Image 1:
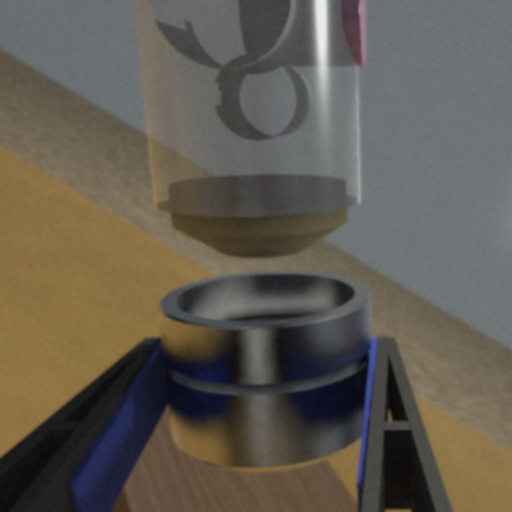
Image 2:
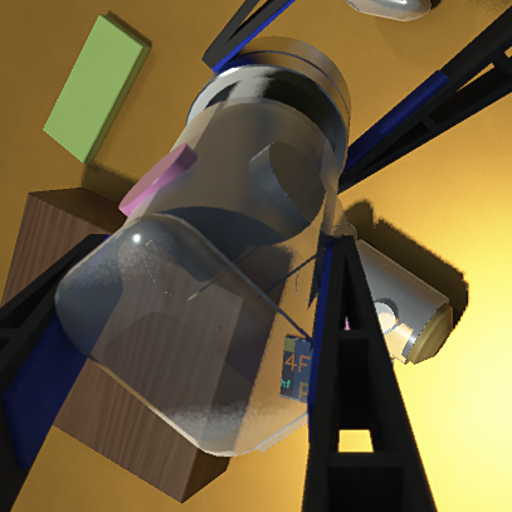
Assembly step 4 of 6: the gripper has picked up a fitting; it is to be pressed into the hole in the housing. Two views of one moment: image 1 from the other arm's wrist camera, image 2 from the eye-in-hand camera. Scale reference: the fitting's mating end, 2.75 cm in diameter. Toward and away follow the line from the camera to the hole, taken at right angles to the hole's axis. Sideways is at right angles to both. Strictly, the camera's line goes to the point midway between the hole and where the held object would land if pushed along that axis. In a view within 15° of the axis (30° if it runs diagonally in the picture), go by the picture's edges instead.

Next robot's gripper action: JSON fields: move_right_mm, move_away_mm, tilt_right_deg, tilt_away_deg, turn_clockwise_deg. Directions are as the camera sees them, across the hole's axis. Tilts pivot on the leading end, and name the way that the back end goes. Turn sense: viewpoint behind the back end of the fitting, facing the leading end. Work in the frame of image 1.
{"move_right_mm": 0.2, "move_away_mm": -0.2, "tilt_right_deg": 0, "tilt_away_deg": 0, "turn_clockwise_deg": 0}
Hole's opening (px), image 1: (267, 294)
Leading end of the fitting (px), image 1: (263, 249)
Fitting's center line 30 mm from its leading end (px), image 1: (252, 53)
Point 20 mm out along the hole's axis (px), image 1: (260, 172)
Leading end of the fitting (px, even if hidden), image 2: (261, 159)
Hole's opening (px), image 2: (266, 143)
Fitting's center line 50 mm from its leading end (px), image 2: (211, 301)
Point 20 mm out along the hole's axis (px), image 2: (251, 184)
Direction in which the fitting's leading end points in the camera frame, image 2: [0.01, -0.42, 0.91]
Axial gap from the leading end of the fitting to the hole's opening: 7.5 mm
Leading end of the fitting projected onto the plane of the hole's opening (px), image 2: (266, 145)
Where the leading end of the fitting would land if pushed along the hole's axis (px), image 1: (266, 294)
